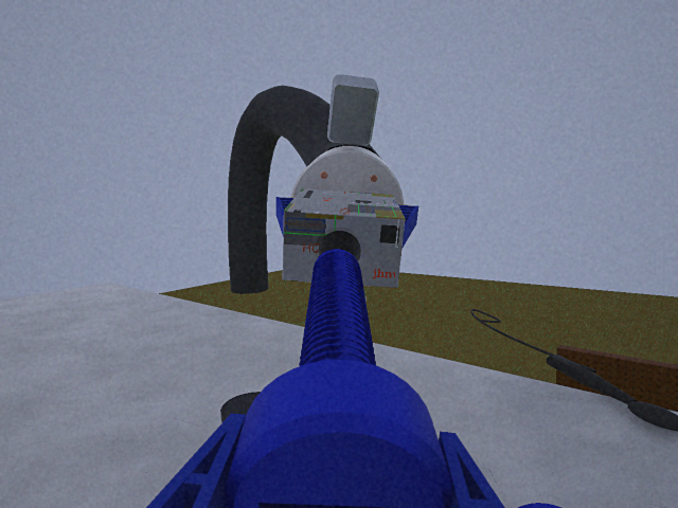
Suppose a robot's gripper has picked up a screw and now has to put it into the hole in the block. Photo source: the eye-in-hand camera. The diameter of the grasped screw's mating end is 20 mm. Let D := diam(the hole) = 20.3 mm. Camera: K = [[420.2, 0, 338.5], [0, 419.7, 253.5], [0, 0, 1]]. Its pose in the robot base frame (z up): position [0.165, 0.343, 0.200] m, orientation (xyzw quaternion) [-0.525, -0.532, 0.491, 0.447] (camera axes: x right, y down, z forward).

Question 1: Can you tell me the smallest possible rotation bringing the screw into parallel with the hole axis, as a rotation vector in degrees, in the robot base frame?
[0, -2, -3]

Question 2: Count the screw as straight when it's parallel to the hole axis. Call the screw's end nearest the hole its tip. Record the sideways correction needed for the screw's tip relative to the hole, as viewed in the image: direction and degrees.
Right, 3°

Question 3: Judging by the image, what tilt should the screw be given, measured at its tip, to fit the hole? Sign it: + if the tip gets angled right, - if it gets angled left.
3°

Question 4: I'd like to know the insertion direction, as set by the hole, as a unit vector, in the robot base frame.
[-0.98, 0.00, 0.18]

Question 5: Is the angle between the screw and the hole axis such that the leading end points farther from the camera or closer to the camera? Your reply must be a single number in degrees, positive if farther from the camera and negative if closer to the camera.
-1

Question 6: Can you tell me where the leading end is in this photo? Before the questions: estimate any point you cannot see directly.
x=336, y=270

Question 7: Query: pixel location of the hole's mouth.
x=339, y=252

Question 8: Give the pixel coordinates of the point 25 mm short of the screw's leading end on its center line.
x=336, y=296

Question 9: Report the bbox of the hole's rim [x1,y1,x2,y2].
[318, 231, 361, 272]

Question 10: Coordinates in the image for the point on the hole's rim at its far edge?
x=336, y=272

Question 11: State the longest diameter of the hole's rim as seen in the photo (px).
43

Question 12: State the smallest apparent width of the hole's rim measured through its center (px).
41

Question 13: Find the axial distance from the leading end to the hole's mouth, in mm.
26.2

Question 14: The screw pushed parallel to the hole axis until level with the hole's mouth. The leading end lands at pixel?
x=339, y=252

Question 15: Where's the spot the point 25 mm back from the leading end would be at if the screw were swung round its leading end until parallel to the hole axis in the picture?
x=333, y=294

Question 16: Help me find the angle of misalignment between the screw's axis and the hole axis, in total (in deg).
3
